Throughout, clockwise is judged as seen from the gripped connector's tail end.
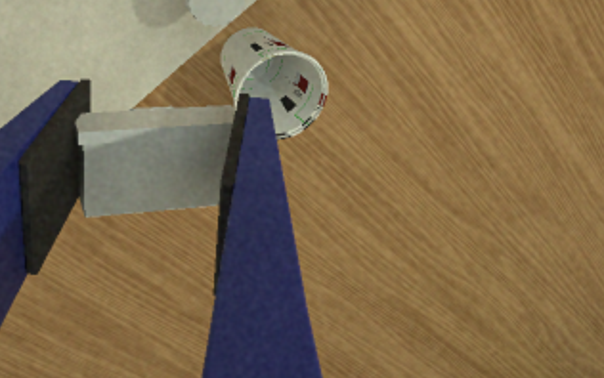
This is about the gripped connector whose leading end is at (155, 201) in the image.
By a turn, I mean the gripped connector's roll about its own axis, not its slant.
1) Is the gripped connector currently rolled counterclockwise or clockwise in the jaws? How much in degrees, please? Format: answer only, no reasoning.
counterclockwise, 23°

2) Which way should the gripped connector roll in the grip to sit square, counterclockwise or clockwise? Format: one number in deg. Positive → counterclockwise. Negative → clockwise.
-23
